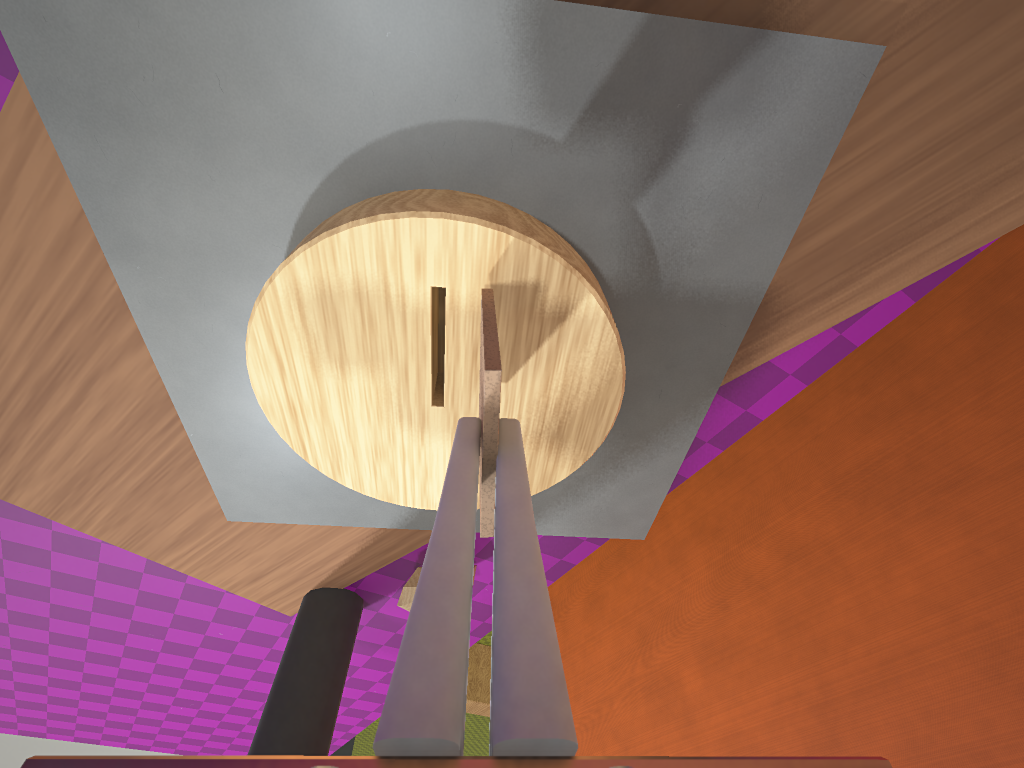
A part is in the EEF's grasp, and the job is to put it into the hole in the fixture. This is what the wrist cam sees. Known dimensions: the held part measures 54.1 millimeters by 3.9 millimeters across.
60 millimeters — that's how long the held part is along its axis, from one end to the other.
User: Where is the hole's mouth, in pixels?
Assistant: (438, 352)

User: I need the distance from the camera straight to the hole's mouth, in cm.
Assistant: 18.0 cm

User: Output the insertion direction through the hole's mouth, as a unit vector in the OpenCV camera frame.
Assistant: [-0.02, -0.62, 0.79]

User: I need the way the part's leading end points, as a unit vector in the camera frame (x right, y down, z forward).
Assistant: [-0.07, -0.49, 0.87]

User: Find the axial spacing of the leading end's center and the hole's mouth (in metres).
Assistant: 0.0080

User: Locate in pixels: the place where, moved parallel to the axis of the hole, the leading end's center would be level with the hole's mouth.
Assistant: (485, 347)

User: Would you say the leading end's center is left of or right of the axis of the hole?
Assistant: Right

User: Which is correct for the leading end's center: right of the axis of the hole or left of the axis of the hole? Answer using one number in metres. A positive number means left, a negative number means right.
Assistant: -0.0179

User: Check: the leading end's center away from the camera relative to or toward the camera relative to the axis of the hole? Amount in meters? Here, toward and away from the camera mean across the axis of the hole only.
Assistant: 0.0051 m toward

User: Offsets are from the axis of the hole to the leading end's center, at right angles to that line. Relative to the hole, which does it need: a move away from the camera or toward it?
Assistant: away

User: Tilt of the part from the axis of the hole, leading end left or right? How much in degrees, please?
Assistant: 2° left

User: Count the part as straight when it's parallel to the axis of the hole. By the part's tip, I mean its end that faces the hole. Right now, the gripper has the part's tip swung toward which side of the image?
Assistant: Left

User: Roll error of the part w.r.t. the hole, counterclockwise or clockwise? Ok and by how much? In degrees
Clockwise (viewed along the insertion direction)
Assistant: 3° counterclockwise

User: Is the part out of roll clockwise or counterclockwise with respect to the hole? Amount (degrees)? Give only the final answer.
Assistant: 3° counterclockwise

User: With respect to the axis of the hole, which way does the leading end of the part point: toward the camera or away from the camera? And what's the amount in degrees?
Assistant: 9° away
